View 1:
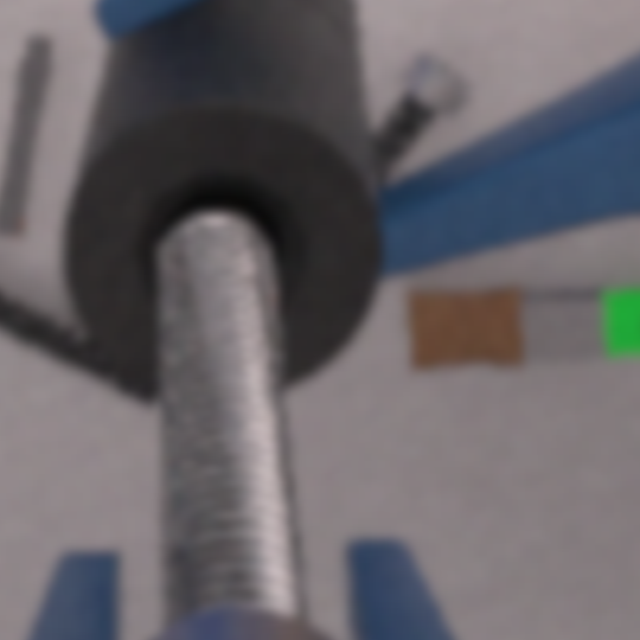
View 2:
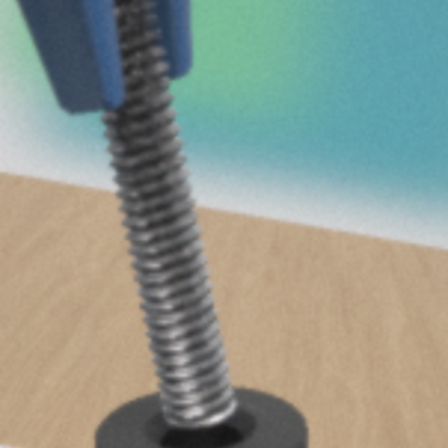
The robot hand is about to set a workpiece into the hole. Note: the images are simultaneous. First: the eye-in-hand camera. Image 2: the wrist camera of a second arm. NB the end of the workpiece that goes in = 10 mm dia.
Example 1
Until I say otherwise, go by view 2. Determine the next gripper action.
Swing the workpiece's tail end 7.7 deg right, pivoting on its leading end. Move the workpiece 1 mm closer to the camera. Then push it straight in.
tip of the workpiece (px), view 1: [214, 263]
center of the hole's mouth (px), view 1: [221, 255]
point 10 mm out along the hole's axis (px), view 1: [218, 301]
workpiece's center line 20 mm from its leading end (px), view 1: [222, 390]
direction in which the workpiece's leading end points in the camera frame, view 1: [-0.02, -0.34, 0.94]
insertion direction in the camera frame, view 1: [0.04, -0.22, 0.97]
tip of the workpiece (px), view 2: [200, 413]
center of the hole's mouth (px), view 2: [200, 426]
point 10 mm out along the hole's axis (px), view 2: [196, 356]
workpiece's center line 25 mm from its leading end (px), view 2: [163, 236]
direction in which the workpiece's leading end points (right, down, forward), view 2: [0.19, 0.94, 0.30]
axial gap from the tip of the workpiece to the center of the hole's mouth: 2 mm
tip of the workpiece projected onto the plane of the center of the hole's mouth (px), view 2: [201, 424]
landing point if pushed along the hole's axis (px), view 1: [215, 256]

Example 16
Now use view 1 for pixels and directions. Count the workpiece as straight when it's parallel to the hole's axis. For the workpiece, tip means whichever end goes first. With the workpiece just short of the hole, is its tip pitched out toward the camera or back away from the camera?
Out toward the camera

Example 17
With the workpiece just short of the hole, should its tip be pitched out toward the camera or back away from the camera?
Back away from the camera
